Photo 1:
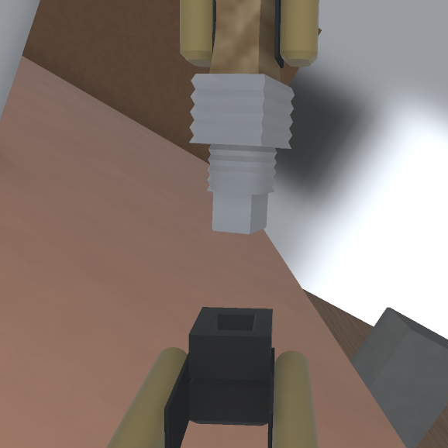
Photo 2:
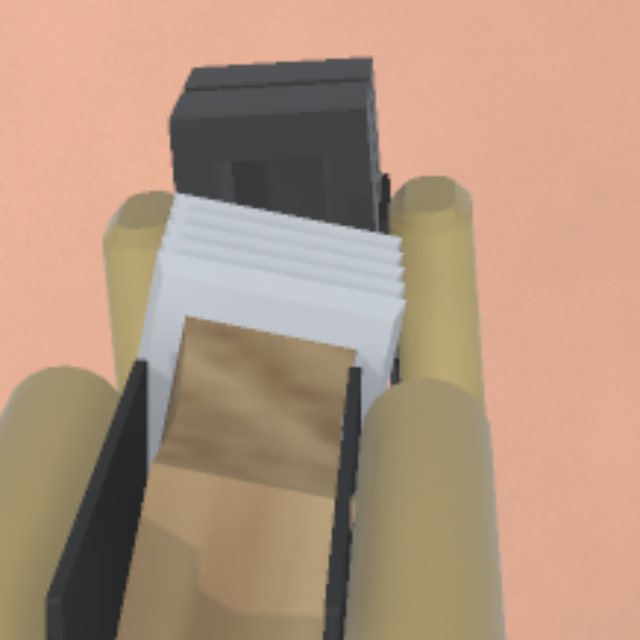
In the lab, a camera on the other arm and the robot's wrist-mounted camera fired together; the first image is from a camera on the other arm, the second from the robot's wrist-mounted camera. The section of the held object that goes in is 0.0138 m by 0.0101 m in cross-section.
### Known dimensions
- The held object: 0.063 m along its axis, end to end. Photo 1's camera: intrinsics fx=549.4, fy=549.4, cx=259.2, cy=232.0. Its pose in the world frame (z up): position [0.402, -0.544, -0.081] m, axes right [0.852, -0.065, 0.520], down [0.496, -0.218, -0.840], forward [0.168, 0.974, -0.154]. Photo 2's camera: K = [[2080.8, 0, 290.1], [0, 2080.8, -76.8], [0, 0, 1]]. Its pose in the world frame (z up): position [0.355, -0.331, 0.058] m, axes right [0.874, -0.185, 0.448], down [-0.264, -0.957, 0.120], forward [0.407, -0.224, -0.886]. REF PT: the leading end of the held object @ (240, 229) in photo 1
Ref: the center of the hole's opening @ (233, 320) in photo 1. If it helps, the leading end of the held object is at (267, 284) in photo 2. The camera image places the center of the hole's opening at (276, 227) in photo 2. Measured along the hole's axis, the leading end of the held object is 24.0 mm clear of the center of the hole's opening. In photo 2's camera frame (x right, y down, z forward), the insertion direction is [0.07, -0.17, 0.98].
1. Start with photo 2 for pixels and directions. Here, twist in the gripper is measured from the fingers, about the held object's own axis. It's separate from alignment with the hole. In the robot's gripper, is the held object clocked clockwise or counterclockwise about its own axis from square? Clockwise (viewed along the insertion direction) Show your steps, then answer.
Across its leading end, its midline runs from (215, 273) to (320, 294)
Square in the fingers, that would run from (214, 283) to (321, 285)
So it's rolled about 11° clockwise
Final answer: Clockwise
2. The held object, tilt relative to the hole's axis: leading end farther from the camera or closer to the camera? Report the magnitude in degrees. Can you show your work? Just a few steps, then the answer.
Leading end at (267, 284)
50 mm back along its center line: (235, 535)
If it were straight, that would be at (210, 542)
The difference has a component of 12.2 px closer to the camera
At about 14.04 px/mm, that's 12.2 / 14.04 = 0.9 mm
Its back end leans asin(0.9 / 50) = 1° that way, so its leading end points farther from the camera
Final answer: Farther, 1°
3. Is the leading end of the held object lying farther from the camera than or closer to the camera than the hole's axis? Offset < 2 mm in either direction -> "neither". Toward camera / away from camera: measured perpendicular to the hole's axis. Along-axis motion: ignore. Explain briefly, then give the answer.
Photo 2: leading end at (267, 284), hole at (276, 227)
Photo 1: leading end at (240, 229), hole at (233, 320)
Let g be the gap along the axis, d the offset away from photo 2's camera, and s the offset to the right in photo 2
s ≈ 0.4 mm
In photo 2 it looks 5.1 mm out along the axis: 0.32 g + 0.95 d = 5.1
In photo 1 it looks 23.6 mm out along the axis: 0.95 g - 0.28 d - 0.11 s = 23.6
Solving: g = 24.1 mm, d = -2.7 mm
Final answer: Closer
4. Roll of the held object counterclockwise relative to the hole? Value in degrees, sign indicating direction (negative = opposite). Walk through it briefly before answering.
Across its leading end, its midline runs from (215, 273) to (320, 294)
Matched to the hole, that would run from (214, 287) to (321, 281)
So it's rolled about 16° clockwise
Final answer: -16
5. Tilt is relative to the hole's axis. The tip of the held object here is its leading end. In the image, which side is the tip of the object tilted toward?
Left
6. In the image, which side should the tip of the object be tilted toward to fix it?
Right
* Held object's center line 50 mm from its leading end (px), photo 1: (249, 30)
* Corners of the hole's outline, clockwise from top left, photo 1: (217, 312), (254, 313), (252, 329), (210, 328)
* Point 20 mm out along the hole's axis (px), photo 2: (260, 295)
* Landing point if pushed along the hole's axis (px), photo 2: (285, 203)
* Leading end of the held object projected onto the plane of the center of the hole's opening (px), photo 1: (239, 318)
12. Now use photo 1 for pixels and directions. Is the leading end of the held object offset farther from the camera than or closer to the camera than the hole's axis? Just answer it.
Farther
